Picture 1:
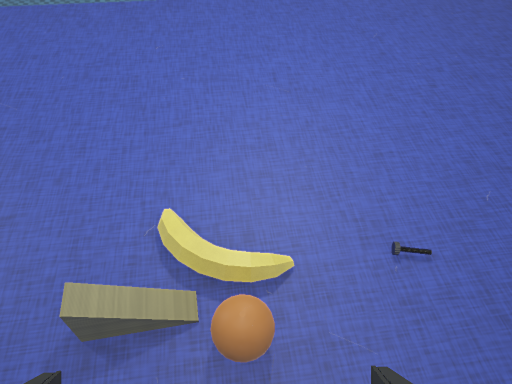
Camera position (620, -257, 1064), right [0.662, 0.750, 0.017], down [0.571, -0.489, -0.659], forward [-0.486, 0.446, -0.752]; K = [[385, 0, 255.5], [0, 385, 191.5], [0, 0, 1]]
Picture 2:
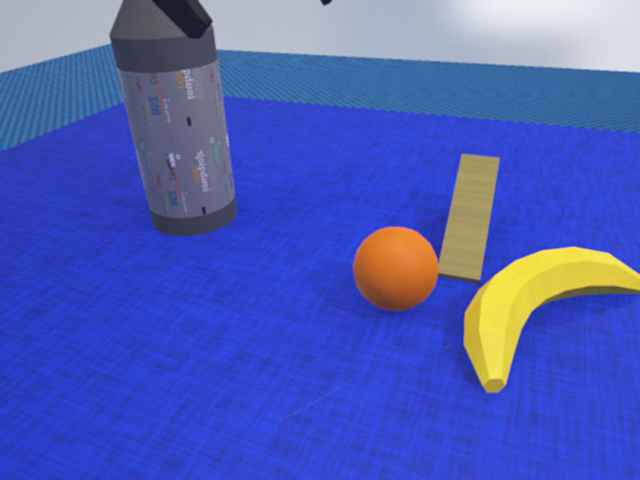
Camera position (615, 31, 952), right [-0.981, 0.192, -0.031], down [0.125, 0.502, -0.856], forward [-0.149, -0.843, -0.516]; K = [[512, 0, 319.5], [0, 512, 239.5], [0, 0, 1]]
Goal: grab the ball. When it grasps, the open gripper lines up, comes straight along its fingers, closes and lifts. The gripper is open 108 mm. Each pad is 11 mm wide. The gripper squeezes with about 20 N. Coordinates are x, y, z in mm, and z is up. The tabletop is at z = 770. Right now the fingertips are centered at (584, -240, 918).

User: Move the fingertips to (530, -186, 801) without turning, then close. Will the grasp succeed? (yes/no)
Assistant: yes
